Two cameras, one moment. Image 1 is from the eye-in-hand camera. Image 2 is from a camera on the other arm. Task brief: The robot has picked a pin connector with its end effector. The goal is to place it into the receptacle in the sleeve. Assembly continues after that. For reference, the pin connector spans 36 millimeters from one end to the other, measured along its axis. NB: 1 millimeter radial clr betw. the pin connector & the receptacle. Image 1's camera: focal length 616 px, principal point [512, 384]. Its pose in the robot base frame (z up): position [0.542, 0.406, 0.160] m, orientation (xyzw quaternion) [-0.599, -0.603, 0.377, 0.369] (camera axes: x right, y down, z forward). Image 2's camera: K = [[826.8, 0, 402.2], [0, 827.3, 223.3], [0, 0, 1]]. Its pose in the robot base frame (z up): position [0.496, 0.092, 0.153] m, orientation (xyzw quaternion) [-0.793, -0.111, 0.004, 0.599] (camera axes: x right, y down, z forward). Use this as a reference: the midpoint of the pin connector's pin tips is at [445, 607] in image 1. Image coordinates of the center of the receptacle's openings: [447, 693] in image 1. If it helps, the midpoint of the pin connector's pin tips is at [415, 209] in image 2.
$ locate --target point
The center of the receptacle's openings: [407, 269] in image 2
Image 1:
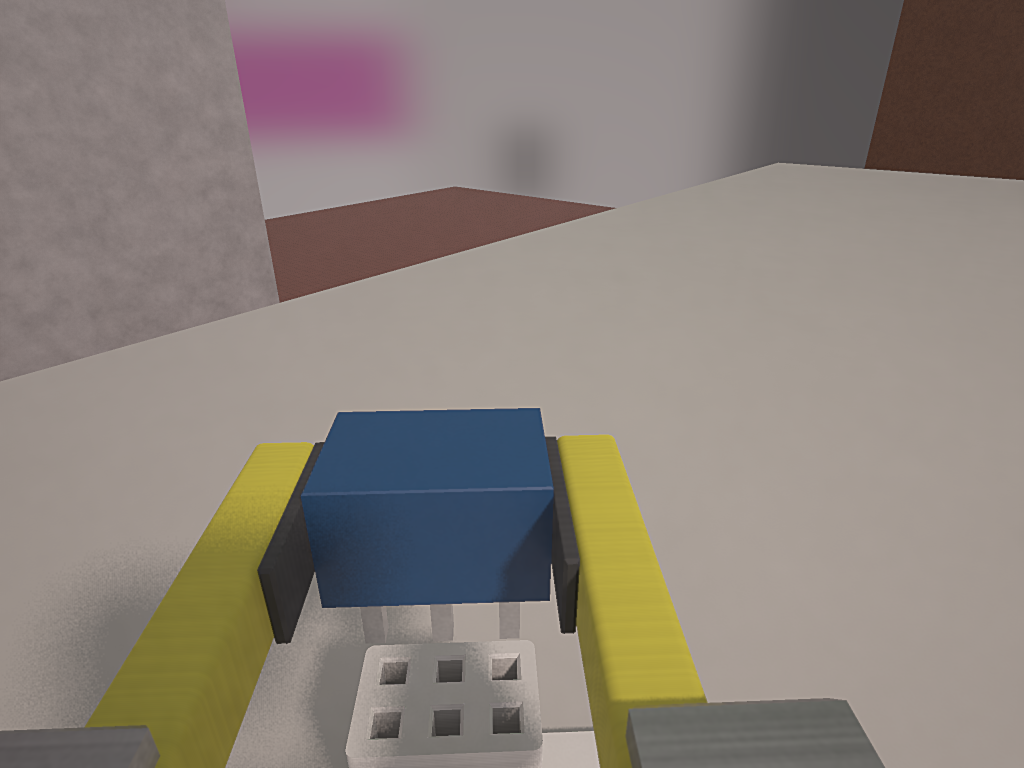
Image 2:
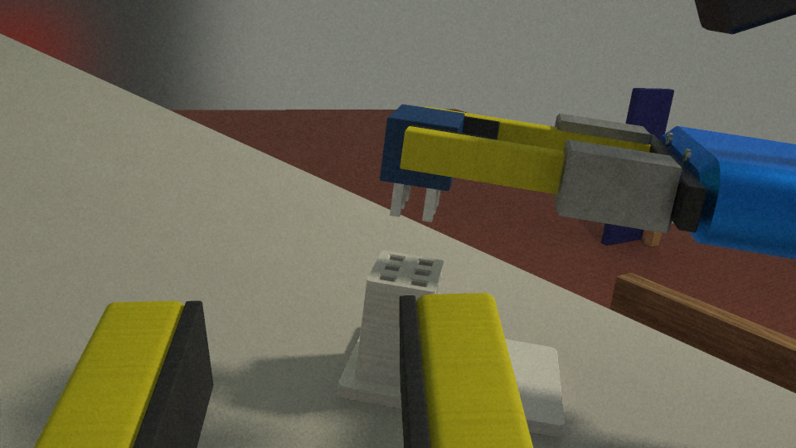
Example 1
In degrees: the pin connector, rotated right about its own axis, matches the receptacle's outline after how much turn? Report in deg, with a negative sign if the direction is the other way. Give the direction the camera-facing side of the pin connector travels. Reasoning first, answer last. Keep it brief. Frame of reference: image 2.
Across its leading end, its midline runs from [395, 206] to [435, 212]
Matched to the receptacle, that would run from [395, 206] to [435, 212]
So it's rolled about 0°
So: 0
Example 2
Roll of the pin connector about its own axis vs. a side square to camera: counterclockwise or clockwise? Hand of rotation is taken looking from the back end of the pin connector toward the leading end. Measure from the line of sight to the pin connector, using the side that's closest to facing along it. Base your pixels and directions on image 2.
clockwise
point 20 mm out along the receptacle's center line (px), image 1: [442, 623]
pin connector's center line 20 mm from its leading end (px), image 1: [439, 524]
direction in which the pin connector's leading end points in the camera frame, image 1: [0.00, 0.90, 0.44]
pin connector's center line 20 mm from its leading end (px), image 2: [422, 158]
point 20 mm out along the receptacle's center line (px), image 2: [413, 220]
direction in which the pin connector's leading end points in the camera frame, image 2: [-0.13, 0.95, 0.28]
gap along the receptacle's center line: 24.2 mm
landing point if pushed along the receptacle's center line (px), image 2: [407, 269]
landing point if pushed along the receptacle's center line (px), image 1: [451, 692]
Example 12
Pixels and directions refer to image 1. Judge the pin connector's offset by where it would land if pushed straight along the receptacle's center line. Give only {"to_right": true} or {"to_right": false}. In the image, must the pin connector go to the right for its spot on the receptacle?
{"to_right": false}
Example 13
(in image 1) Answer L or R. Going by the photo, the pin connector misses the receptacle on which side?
R
